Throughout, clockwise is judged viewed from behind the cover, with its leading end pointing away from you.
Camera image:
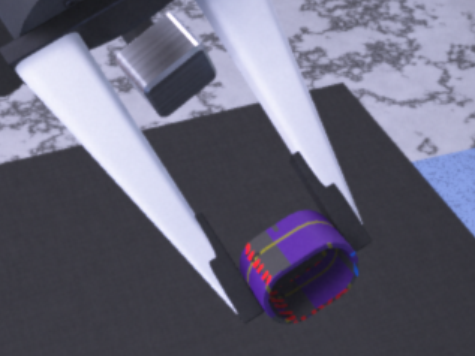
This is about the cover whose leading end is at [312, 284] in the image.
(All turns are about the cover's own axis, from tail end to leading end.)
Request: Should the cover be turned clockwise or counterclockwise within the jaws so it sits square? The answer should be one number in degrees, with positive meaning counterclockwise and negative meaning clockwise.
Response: 2
